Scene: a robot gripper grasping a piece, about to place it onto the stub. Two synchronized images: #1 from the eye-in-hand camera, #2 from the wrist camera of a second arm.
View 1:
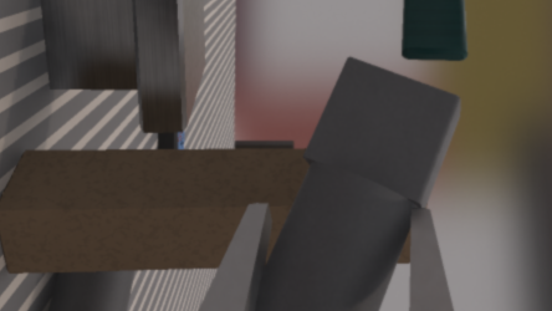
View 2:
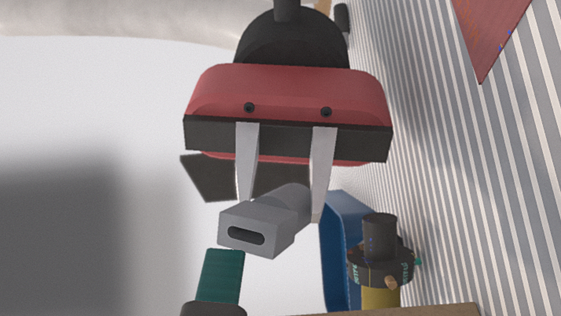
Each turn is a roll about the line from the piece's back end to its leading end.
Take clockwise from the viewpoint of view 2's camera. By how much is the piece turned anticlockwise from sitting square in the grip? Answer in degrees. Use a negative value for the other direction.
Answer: -3.2
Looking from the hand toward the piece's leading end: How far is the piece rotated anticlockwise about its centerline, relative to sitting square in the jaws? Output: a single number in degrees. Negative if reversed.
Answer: 3.2
